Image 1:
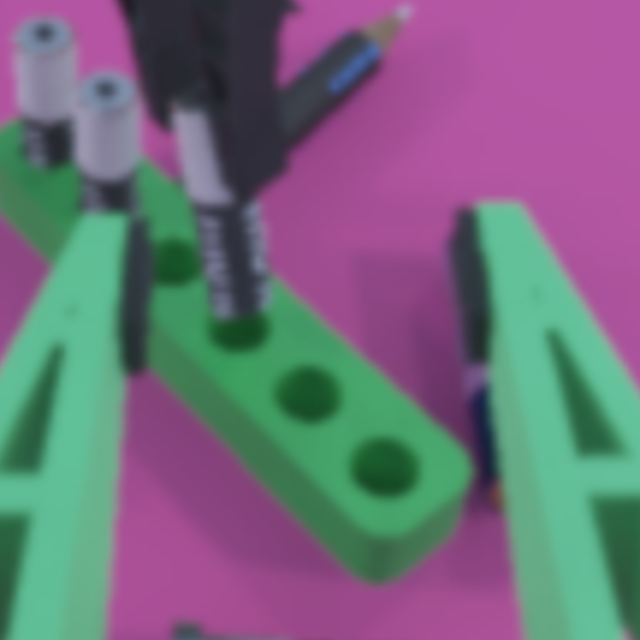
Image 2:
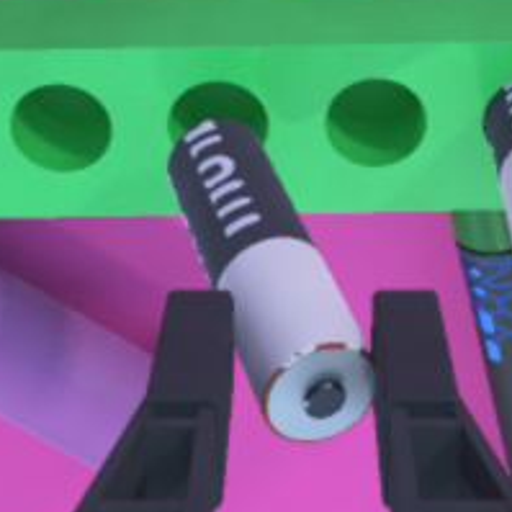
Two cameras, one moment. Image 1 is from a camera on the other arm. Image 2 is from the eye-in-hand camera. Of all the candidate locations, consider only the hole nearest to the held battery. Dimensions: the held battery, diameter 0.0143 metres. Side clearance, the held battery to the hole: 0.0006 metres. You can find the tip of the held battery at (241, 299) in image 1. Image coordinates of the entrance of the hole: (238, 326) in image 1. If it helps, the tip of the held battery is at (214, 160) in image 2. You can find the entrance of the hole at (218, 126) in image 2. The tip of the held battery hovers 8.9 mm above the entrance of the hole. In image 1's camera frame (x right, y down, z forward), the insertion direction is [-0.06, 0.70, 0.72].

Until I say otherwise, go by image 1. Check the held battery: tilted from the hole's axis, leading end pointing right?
Yes
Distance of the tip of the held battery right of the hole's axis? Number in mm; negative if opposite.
0.4
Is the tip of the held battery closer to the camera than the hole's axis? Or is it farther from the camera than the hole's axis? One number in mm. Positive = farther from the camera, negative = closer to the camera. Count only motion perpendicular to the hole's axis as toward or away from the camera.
0.3
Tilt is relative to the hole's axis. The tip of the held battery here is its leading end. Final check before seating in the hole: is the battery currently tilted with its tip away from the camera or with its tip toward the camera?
It is tilted with its tip 14° toward the camera.
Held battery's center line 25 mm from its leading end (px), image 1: (224, 203)
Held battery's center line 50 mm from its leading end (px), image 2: (322, 395)
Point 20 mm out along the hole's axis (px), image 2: (209, 201)
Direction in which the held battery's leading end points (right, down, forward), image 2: [-0.30, -0.40, 0.87]
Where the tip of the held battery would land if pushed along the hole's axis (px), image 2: (218, 128)
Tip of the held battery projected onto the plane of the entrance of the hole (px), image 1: (239, 325)
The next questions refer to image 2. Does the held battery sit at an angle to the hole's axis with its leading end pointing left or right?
Left
